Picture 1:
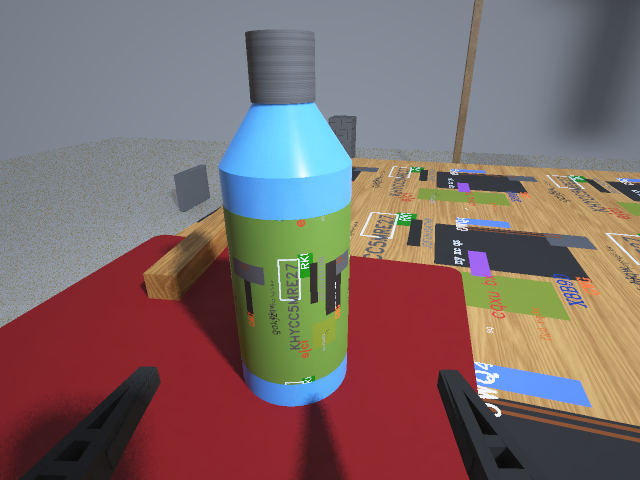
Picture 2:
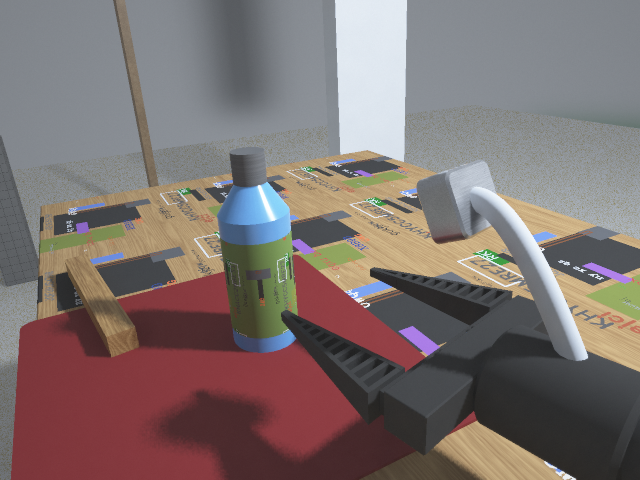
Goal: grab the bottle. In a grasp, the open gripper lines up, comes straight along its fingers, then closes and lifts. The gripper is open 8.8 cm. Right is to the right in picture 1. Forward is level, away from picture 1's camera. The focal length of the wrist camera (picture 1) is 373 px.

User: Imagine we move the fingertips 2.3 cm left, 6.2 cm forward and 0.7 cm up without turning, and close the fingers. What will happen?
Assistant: A finger catches its edge, and pushes it aside.
